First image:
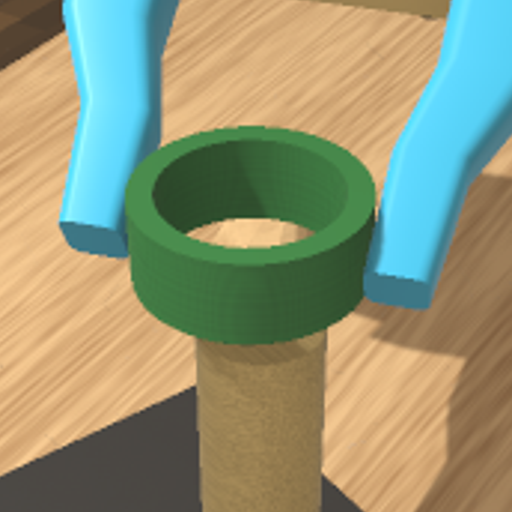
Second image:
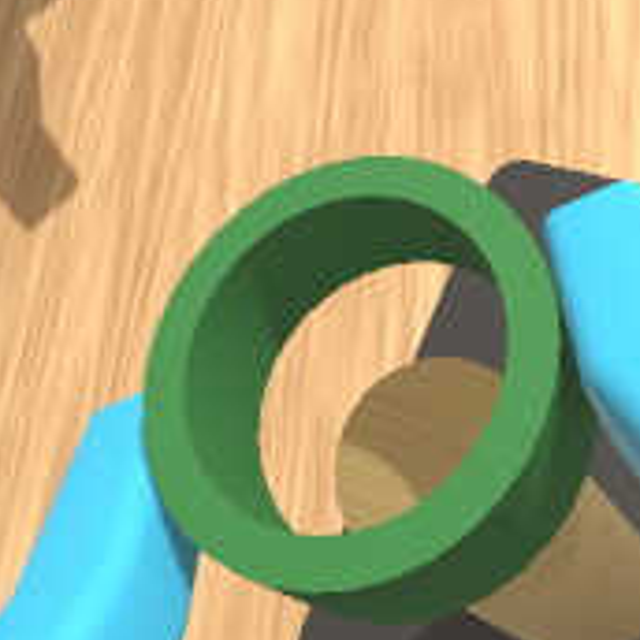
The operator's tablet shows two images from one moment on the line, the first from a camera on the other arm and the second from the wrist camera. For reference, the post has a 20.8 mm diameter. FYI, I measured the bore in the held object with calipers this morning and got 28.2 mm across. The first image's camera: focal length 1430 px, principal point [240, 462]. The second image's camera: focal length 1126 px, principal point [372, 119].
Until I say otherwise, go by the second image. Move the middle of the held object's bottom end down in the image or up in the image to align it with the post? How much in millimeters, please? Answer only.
down, 1.7 mm
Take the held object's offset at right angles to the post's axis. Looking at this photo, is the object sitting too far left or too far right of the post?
It's sitting too far right.
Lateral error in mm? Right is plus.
0.7 mm
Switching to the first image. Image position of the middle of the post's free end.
[260, 322]
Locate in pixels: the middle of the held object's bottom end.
[251, 271]
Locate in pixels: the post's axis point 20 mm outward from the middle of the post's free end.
[260, 213]
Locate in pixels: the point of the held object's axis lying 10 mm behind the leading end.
[250, 214]
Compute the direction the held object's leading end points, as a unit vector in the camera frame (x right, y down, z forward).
[0.01, 0.73, 0.68]
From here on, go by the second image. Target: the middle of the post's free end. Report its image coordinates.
[432, 460]
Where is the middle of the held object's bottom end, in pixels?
[400, 407]
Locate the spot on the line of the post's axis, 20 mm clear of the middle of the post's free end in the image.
[351, 392]
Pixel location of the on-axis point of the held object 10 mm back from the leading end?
[357, 369]
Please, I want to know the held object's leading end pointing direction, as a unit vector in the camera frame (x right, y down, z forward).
[0.38, 0.51, 0.77]
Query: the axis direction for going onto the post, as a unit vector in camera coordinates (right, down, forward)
[0.38, 0.51, 0.77]
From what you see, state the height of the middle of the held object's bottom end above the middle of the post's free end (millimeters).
10.5 mm
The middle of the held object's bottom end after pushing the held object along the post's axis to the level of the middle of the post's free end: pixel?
[439, 441]
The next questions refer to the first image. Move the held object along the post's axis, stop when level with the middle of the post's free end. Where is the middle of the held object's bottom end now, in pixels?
[251, 327]
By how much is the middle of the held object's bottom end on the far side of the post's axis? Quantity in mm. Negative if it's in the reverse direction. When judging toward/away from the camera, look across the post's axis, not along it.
-1.2
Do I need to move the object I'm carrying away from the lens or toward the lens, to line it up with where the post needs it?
I need to move it away from the lens.
